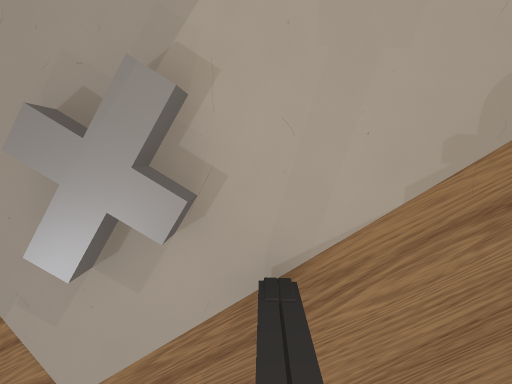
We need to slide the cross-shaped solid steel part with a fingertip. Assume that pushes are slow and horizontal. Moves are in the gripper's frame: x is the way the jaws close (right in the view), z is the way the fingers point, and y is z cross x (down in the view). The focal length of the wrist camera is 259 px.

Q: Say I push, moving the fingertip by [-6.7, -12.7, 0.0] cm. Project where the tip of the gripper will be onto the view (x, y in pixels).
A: [145, 39]

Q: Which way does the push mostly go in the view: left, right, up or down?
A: up

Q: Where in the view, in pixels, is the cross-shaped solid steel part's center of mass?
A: [107, 174]

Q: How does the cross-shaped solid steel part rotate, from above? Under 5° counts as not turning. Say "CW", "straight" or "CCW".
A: CCW
